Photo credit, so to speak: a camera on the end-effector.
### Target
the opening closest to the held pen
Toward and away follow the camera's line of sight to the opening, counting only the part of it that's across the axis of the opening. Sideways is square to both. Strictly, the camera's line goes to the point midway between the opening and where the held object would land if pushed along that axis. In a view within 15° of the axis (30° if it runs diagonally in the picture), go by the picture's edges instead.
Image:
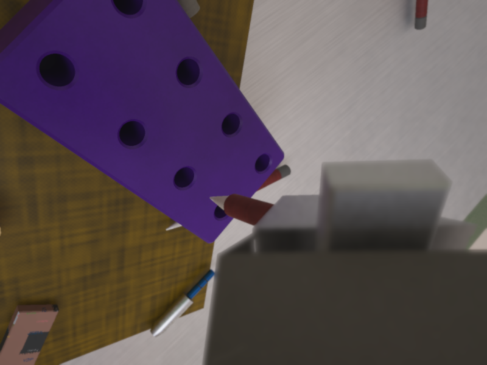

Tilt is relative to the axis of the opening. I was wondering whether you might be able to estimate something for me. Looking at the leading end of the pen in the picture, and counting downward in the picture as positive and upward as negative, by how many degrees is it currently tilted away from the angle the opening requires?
+10.6°

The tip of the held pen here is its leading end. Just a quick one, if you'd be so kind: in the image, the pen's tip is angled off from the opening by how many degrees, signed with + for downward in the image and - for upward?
+10.6°

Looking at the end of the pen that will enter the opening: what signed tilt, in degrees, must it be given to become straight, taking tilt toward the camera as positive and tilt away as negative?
15.3°

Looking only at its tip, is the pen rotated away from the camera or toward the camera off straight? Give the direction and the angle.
Away from the camera, 15.3°

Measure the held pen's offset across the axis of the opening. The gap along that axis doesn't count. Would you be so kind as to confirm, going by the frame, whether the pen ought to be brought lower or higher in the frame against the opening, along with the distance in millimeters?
Lower, 0.8 mm

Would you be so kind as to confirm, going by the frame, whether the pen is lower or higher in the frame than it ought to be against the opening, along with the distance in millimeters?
Higher, 0.8 mm

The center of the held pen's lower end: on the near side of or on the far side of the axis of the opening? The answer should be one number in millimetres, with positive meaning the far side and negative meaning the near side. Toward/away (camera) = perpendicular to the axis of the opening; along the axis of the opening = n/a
-1.4
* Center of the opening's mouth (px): [185, 178]
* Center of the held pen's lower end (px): [210, 197]
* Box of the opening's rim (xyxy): [175, 168, 195, 188]
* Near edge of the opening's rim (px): [178, 172]
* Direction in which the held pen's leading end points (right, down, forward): [-0.55, -0.12, 0.83]
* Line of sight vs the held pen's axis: 29.6°
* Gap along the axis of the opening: 26.7 mm
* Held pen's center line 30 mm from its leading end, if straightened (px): [247, 229]
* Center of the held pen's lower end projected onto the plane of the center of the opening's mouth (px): [184, 175]
